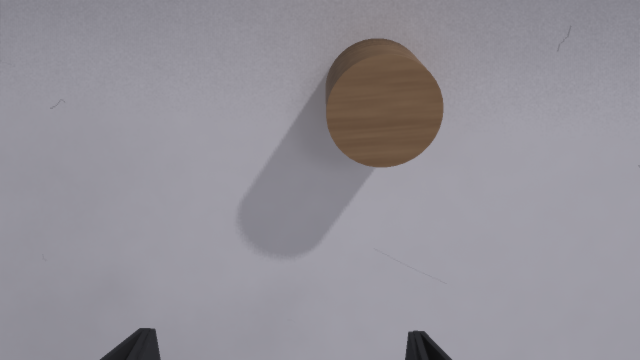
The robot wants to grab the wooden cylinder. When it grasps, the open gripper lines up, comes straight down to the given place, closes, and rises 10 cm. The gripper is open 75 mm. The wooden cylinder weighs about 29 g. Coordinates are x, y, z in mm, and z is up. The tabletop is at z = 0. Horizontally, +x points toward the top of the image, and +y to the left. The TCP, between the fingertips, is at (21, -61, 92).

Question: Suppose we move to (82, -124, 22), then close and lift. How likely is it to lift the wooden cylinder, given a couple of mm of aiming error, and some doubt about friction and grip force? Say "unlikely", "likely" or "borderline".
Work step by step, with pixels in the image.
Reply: Open fingertips: (354, 90) and (550, 93)
Their height above the table: 22 mm
Way in: a finger hits the wooden cylinder at (355, 120).
Answer: unlikely
